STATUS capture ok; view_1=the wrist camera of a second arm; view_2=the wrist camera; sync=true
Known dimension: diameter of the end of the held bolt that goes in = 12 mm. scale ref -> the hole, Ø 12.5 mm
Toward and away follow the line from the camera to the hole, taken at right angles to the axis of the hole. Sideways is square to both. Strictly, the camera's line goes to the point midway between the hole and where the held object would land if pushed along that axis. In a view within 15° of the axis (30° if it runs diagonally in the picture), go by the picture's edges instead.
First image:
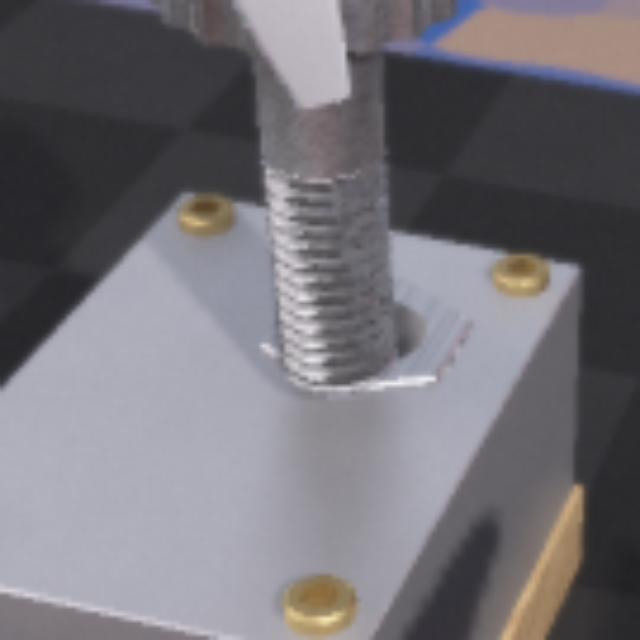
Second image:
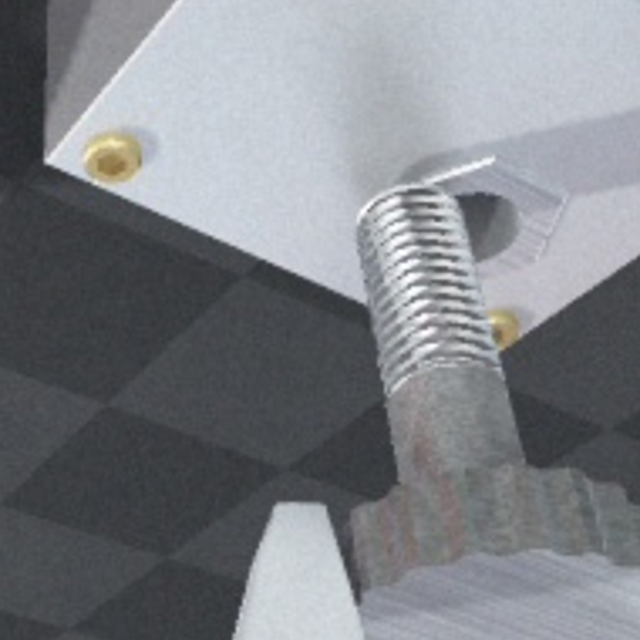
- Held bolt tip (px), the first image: [338, 362]
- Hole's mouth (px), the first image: [368, 331]
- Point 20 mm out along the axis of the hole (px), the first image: [363, 172]
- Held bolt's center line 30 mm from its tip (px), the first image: [321, 112]
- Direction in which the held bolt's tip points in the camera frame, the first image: [-0.07, 0.84, 0.54]
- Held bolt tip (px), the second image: [407, 217]
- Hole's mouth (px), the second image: [466, 230]
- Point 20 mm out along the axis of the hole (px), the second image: [499, 367]
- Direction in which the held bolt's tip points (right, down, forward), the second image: [0.04, -0.78, 0.62]
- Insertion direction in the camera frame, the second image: [0.04, -0.80, 0.60]
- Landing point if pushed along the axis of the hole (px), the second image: [404, 204]
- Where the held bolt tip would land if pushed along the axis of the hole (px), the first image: [338, 379]
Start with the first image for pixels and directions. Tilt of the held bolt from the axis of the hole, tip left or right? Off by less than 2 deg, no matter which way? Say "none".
none
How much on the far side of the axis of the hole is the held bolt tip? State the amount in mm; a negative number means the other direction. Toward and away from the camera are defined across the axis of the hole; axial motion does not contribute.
-9
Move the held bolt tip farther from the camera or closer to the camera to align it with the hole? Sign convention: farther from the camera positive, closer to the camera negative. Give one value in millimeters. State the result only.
9
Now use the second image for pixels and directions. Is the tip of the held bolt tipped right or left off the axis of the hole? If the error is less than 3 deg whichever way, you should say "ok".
ok
